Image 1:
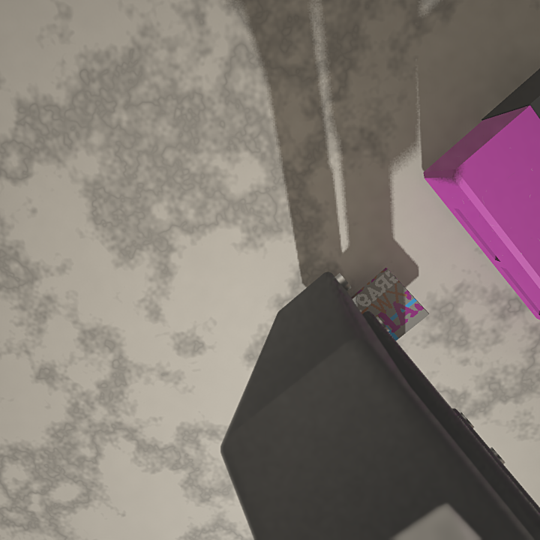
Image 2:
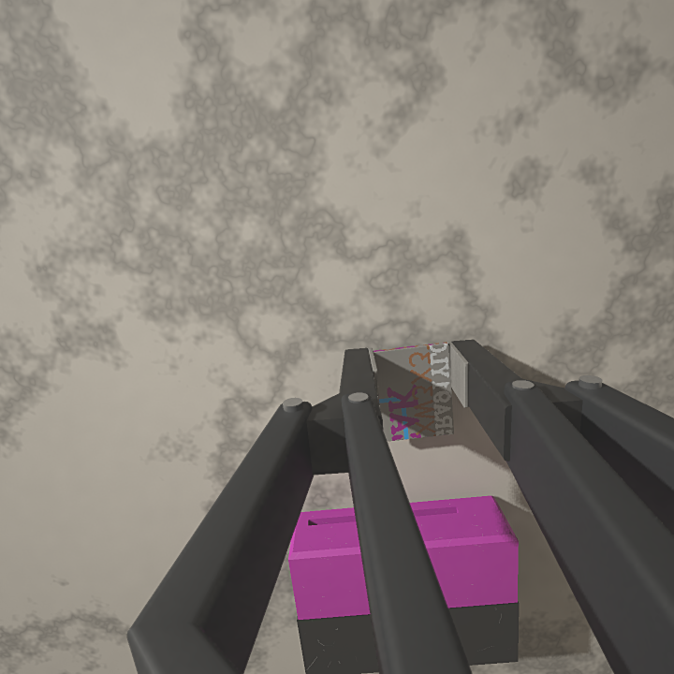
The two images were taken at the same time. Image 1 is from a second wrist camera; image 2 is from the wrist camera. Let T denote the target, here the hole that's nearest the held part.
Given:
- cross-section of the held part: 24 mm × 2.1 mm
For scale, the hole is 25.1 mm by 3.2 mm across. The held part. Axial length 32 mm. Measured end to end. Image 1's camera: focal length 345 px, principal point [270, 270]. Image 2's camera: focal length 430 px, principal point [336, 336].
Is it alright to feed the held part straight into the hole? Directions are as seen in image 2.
Yes. It's lined up and straight, so push it straight in.

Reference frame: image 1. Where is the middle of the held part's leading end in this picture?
[408, 290]

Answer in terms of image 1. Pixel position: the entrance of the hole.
[477, 235]

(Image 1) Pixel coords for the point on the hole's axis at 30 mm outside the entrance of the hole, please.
[408, 290]

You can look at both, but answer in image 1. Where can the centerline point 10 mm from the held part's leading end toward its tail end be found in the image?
[386, 308]

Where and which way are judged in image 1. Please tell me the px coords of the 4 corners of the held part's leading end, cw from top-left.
[386, 267], [387, 268], [429, 313], [427, 311]

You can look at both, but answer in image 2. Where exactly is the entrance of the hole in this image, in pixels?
[422, 512]

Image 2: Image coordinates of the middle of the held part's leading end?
[417, 436]

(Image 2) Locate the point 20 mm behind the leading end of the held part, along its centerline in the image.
[413, 381]

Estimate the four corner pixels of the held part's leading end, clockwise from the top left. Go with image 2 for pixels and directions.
[382, 439], [452, 431], [454, 434], [382, 442]

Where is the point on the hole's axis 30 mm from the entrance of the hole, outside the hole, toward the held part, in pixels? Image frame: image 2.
[418, 437]

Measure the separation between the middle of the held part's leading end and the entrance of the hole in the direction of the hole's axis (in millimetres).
30.2

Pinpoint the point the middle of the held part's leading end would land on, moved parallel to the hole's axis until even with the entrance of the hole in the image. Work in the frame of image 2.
[422, 511]

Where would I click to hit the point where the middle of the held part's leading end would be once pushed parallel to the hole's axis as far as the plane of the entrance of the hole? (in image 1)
[476, 235]
